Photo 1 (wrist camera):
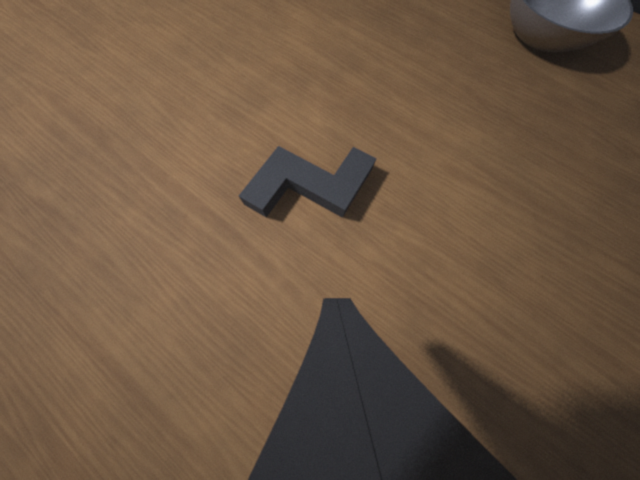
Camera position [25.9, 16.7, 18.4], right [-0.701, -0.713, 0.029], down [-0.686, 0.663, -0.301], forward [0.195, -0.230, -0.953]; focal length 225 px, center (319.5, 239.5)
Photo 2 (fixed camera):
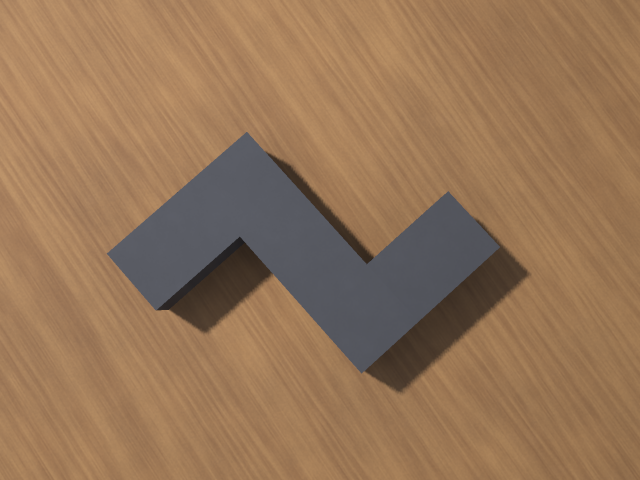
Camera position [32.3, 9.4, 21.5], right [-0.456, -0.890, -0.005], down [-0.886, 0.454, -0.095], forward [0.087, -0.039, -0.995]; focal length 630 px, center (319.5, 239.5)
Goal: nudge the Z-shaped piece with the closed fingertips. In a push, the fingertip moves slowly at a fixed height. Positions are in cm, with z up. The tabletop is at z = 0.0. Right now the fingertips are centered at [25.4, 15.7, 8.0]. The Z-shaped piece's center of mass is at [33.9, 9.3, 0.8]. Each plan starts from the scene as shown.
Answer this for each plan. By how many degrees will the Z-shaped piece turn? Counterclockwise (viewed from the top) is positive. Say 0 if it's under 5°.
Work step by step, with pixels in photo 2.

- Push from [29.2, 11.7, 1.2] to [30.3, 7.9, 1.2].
Center of mass: [303, 252]
Path: [303, 419] to [394, 333]
Looking along the push, its line passes 3.9 cm right of the center of mass.
Pushing on the right turns it counterclockwise.
Answer: 16

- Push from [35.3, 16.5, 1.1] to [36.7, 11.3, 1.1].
Center of mass: [303, 252]
Path: [83, 316] to [210, 205]
Looking along the push, its line passes 3.1 cm left of the center of mass.
Pushing on the left turns it clockwise.
Answer: -19

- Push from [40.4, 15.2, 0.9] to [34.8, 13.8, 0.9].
Center of mass: [303, 252]
Path: [55, 161] to [167, 291]
Looking along the push, its line passes 4.2 cm right of the center of mass.
Pushing on the right turns it counterclockwise.
Answer: 20

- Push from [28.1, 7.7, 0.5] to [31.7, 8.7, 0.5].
Center of mass: [303, 252]
Path: [427, 391] to [350, 306]
The line of the push goes through the center of mass.
That leaves almost no lever to turn it.
Answer: 0

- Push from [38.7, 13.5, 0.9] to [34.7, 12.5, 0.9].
Center of mass: [303, 252]
Path: [123, 182] to [205, 276]
Looking along the push, its line passes 2.9 cm right of the center of mass.
Pushing on the right turns it counterclockwise.
Answer: 21

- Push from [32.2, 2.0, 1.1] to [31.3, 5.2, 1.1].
Center of mass: [303, 252]
Path: [527, 197] to [452, 266]
Looking along the push, its line passes 3.6 cm left of the center of mass.
Pushing on the left turns it clockwise.
Answer: -13

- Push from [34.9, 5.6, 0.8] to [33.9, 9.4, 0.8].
Center of mass: [303, 252]
Path: [388, 176] to [301, 254]
The line of the push goes through the center of mass.
That leaves almost no lever to turn it.
Answer: 0

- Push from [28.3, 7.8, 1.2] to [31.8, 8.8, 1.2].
Center of mass: [303, 252]
Path: [425, 390] to [347, 302]
Looking along the push, its line passes 0.1 cm left of the center of mass.
That leaves almost no lever to turn it.
Answer: 0
